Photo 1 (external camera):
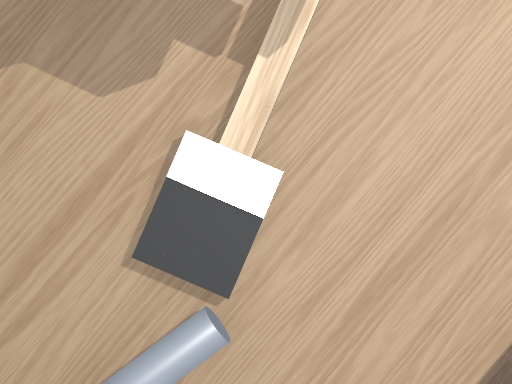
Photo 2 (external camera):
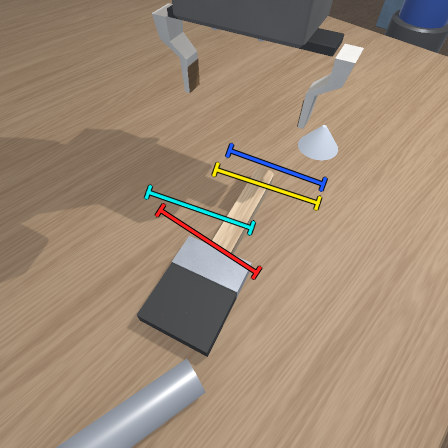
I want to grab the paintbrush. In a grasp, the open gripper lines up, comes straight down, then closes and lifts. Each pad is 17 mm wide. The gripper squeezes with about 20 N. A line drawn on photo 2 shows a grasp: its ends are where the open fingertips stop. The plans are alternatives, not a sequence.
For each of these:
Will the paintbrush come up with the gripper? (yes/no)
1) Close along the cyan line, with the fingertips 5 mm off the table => yes
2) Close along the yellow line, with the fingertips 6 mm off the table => yes
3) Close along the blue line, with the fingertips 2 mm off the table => no
